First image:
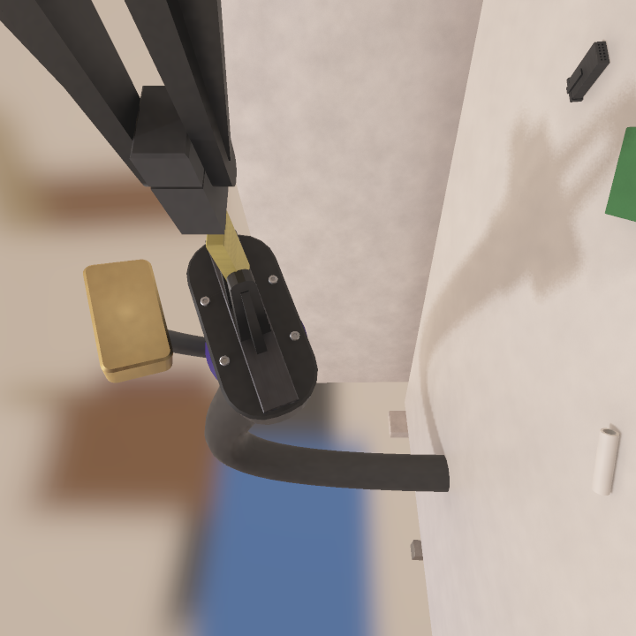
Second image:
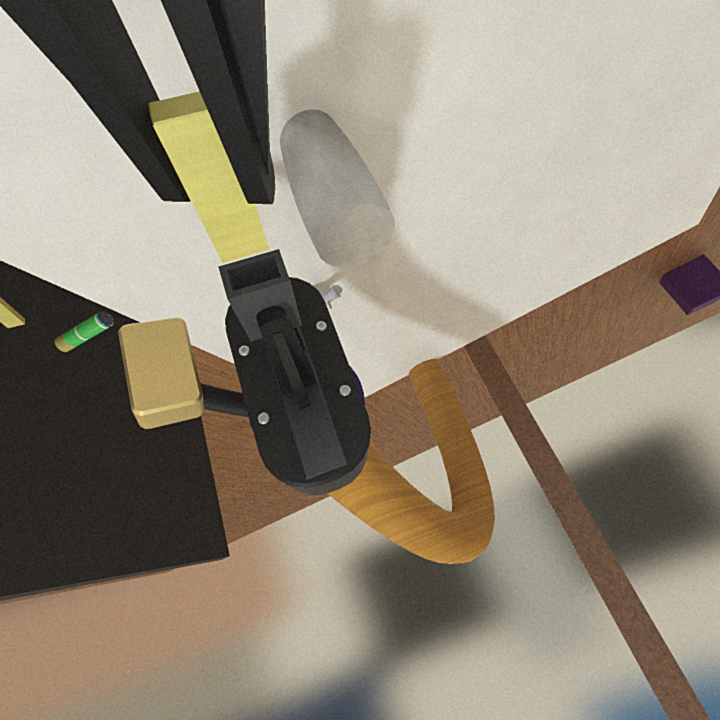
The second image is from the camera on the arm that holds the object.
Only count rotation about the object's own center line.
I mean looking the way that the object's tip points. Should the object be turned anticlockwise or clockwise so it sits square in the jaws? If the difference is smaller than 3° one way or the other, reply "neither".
clockwise

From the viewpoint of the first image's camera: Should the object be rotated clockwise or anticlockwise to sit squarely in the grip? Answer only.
anticlockwise

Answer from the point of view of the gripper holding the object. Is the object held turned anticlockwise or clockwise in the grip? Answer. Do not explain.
anticlockwise
